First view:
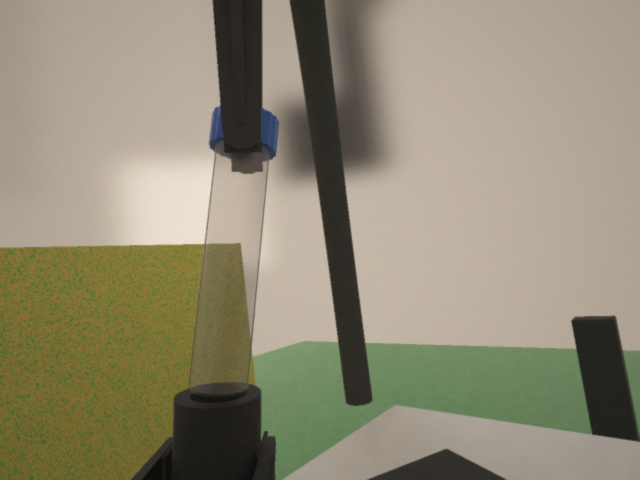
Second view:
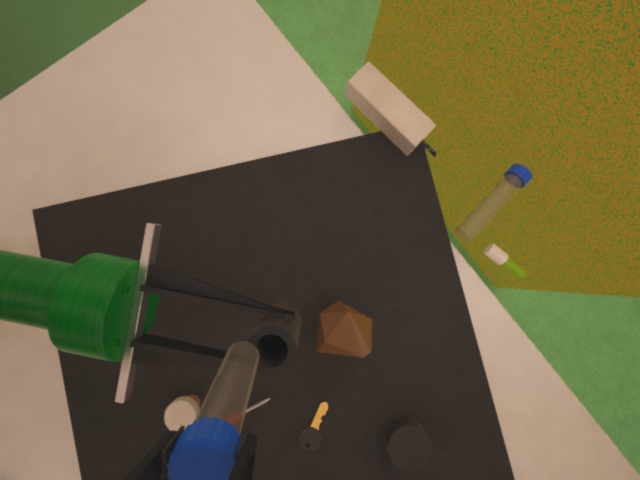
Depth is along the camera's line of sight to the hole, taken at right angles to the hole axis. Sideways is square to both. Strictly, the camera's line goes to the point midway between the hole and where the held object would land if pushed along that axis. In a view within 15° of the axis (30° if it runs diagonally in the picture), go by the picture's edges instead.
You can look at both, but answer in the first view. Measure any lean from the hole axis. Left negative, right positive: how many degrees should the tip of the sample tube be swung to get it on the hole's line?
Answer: 5°

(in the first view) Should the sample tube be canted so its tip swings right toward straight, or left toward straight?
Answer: Right

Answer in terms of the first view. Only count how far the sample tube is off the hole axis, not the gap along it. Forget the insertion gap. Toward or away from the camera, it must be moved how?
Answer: Away from the camera

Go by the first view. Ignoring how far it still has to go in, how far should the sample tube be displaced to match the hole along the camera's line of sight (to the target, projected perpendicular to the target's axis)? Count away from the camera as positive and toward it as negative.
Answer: +15.5 mm

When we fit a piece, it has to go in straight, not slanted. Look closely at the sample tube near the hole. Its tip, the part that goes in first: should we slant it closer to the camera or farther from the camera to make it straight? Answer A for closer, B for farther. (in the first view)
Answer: B
